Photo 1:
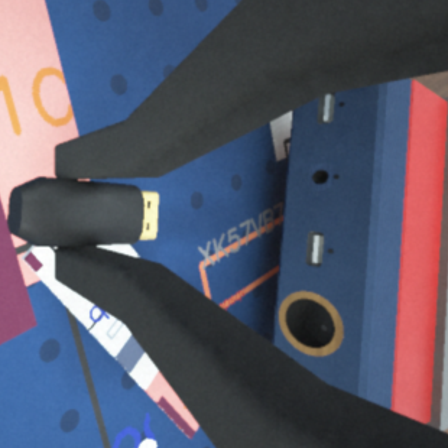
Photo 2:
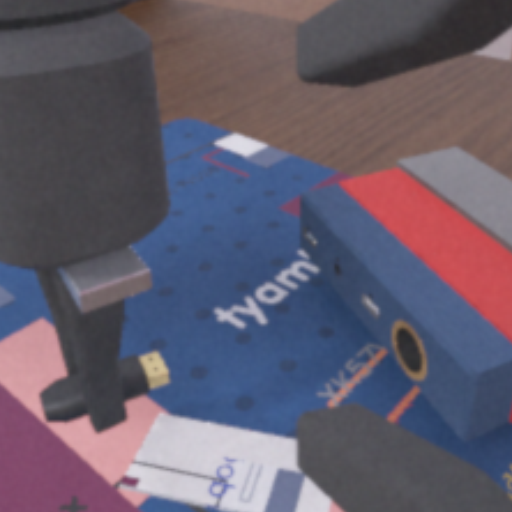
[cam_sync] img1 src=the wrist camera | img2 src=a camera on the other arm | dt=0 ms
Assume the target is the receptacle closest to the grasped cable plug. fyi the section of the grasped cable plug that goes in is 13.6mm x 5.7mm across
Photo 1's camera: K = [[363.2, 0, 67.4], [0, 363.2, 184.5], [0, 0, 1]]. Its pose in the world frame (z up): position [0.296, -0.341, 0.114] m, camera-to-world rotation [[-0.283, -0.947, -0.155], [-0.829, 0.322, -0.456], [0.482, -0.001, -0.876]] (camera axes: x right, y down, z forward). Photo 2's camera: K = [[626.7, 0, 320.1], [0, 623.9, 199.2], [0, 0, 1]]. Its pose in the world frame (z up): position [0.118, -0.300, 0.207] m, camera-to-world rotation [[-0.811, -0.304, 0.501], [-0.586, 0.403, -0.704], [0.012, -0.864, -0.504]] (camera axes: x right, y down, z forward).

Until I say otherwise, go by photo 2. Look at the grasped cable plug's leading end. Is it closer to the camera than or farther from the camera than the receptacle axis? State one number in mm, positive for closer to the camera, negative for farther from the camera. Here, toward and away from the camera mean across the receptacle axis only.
-3.0

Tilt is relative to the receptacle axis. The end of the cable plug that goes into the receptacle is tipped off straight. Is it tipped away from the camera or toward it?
away
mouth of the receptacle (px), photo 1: (314, 248)
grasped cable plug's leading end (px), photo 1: (150, 215)
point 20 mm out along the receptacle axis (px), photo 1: (285, 245)
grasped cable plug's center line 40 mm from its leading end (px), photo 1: (25, 211)
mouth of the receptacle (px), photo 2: (370, 306)
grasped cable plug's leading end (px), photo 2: (163, 366)
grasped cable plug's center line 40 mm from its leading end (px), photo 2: (50, 404)
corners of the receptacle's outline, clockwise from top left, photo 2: (362, 291), (379, 310), (378, 321), (361, 302)
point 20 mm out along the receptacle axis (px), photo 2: (328, 320)
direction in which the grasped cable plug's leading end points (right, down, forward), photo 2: [0.85, -0.20, 0.49]
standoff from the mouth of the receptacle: 88.0 mm
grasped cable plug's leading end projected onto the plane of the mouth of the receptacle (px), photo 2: (365, 300)
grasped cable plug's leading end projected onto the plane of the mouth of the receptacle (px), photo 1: (315, 238)
